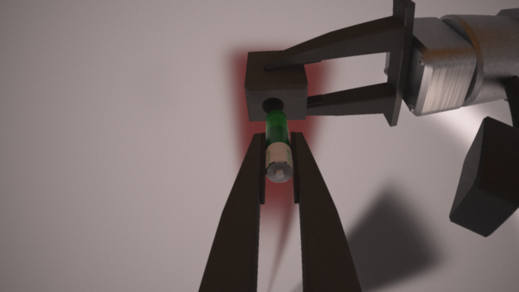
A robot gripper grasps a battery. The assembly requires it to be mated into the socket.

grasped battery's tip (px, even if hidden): [276, 118]
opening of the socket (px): [273, 106]
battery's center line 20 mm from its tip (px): [277, 138]
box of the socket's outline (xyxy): [261, 97, 284, 114]
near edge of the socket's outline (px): [272, 97]
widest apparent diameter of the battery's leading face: 20 px
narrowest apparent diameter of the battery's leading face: 17 px
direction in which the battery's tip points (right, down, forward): [0.03, -0.53, 0.85]
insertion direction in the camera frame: [0.02, -0.75, 0.66]
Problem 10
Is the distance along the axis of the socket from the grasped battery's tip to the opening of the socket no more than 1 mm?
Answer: no
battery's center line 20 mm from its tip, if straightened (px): [277, 148]
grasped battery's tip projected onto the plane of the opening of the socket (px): [275, 106]
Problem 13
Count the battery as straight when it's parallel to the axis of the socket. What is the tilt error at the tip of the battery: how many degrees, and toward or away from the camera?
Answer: 16° away from the camera
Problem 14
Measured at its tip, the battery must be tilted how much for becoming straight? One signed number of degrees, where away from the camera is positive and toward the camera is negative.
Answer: -16°
